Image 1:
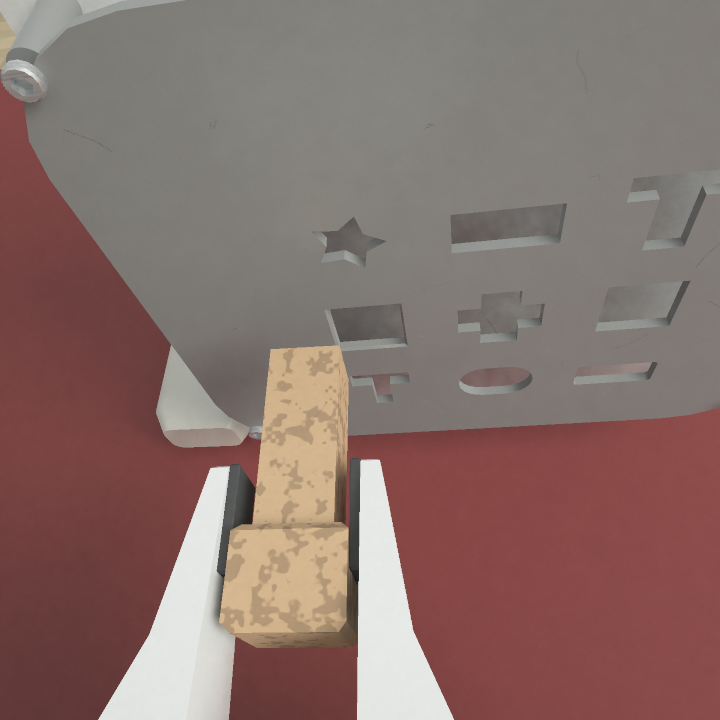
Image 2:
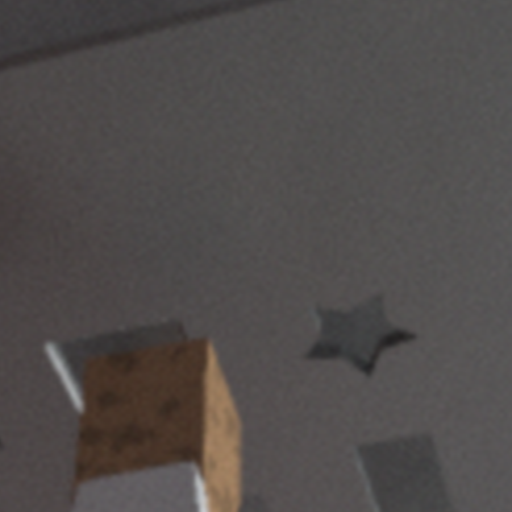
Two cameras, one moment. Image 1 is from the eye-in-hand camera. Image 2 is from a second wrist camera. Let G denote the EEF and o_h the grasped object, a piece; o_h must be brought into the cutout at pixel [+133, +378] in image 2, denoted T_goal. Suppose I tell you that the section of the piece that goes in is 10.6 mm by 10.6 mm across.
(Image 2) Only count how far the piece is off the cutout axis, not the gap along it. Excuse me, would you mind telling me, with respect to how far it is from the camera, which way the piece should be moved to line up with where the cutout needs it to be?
Farther from the camera
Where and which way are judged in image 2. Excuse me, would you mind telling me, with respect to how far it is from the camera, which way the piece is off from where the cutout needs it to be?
Too near the camera
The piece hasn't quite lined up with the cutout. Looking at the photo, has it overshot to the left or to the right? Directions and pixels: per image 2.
It has overshot to the right.
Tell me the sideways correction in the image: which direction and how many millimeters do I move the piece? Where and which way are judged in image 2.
Left, 2.8 mm
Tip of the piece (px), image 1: (311, 365)
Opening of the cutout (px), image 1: (367, 328)
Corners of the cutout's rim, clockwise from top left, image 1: (327, 311), (399, 305), (405, 345), (339, 350)
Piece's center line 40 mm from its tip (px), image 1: (294, 640)
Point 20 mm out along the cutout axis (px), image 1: (367, 433)
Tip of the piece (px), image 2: (163, 390)
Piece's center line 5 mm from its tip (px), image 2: (161, 433)
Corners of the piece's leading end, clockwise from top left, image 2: (85, 358), (207, 337), (239, 421), (122, 440)
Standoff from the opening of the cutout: 10.6 mm
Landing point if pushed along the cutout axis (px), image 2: (168, 305)
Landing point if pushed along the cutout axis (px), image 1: (314, 311)
